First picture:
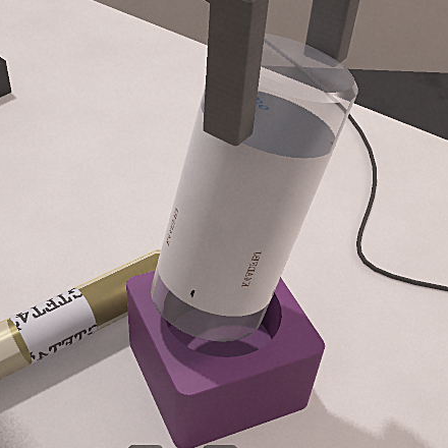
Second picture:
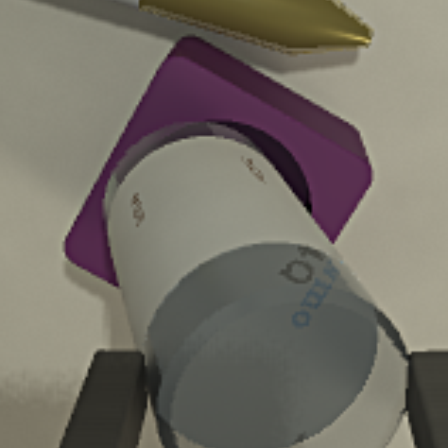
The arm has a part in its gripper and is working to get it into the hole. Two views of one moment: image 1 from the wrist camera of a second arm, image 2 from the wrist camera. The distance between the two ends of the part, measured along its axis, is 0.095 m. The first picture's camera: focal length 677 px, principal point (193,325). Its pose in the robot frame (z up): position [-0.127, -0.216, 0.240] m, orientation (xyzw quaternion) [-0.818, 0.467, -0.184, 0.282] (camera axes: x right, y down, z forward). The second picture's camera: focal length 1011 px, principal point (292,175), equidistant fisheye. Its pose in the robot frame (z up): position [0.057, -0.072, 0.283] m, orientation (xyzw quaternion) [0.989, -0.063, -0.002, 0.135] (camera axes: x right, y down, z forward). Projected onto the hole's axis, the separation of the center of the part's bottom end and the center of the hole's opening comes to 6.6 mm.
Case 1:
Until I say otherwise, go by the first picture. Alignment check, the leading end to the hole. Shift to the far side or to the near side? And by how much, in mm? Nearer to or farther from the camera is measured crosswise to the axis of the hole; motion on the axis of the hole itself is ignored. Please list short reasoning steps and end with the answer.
The first picture: leading end at (206,304), hole at (222,309)
The second picture: leading end at (190,204), hole at (220,209)
Let g be the gap along the axis, d the offset away from the first picture's camera, and s the offset to the right in the first picture
s ≈ -6.5 mm
In the first picture it looks 1.2 mm out along the axis: 0.65 g + 0.76 d + 0.01 s = 1.2
In the second picture it looks 0.1 mm out along the axis: 0.3 g - 0.65 d + 0.7 s = 0.1
Solving: g = 6.7 mm, d = -4.1 mm
Answer: 4.1 mm to the far side
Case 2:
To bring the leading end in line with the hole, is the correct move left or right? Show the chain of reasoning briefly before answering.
Leading end at (206,304), hole at (222,309)
Gap along the axis ≈ 6.6 mm
Pushed straight in, it lands at (205,315)
Its miss has a component of 16.8 px left
Scale that way ≈ 2.57 px/mm
Offset = 16.8 / 2.57 = 6.5 mm
Answer: right
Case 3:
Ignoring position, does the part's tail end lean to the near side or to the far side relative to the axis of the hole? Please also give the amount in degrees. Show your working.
Leading end at (206,304)
50 mm back along its center line: (244,192)
If it were straight, that would be at (214,203)
The difference has a component of 17.1 px to the far side
At about 1.99 px/mm, that's 17.1 / 1.99 = 8.6 mm
Its tail end leans asin(8.6 / 50) = 10° that way, so its leading end points to the near side
Answer: 10° to the far side
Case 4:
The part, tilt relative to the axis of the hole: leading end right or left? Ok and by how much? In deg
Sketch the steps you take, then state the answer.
Leading end at (206,304)
50 mm back along its center line: (244,192)
If it were straight, that would be at (214,203)
The difference has a component of 29.4 px right
At about 3.05 px/mm, that's 29.4 / 3.05 = 9.6 mm
Its tail end leans asin(9.6 / 50) = 11° that way, so its leading end points left
Answer: 11° left
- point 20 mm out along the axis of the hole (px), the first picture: (226,274)
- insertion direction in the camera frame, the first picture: [-0.04, 0.63, 0.77]
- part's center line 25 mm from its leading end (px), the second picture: (209,243)
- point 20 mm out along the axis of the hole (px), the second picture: (215,235)
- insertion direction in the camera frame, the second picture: [-0.01, -0.27, 0.96]
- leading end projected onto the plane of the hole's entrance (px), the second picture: (192,196)
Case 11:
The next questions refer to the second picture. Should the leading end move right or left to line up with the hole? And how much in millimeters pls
7.5 mm right
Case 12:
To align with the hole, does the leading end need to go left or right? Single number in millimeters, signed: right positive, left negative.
7.5
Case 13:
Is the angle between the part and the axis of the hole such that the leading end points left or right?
left
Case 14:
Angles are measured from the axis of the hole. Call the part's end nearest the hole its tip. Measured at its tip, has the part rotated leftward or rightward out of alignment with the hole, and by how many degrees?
Leftward, 15°
